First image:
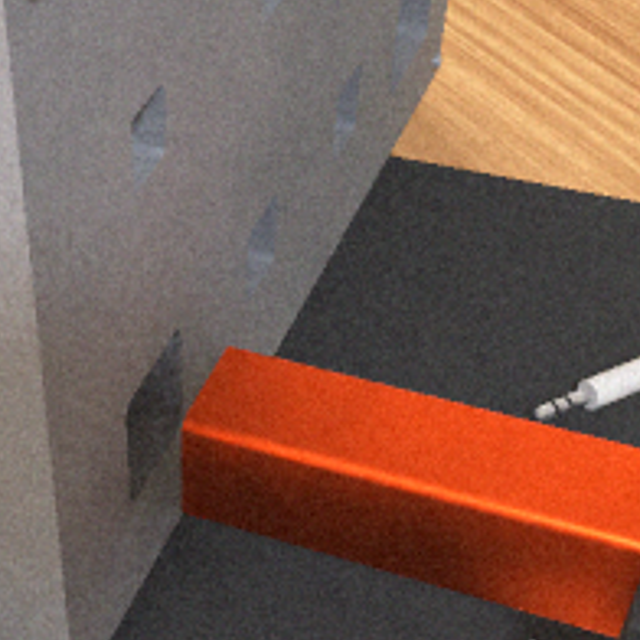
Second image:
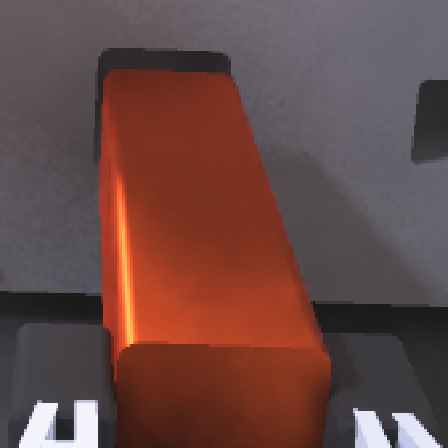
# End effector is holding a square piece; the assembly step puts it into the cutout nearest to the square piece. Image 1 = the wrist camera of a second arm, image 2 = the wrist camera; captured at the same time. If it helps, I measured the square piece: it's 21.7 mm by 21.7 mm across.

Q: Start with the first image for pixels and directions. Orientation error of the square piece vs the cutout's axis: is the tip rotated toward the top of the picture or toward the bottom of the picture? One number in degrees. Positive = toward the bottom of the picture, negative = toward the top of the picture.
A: 0
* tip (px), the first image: [206, 430]
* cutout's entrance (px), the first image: [155, 416]
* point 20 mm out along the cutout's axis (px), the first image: [265, 446]
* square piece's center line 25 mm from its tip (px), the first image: [348, 468]
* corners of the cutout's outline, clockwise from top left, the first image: [180, 323], [180, 425], [130, 508], [125, 407]
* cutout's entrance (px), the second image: [161, 112]
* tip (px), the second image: [166, 133]
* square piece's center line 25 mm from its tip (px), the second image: [177, 196]
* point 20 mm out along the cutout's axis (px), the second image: [168, 157]
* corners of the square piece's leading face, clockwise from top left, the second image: [104, 68], [236, 73], [227, 196], [98, 191]
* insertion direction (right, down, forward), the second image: [-0.01, -0.29, 0.96]
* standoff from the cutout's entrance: 9.3 mm
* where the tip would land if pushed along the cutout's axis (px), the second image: [163, 113]
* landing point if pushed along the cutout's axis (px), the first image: [155, 416]

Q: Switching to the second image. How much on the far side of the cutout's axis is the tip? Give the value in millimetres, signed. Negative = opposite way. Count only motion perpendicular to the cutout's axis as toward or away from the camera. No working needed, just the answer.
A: 0.2
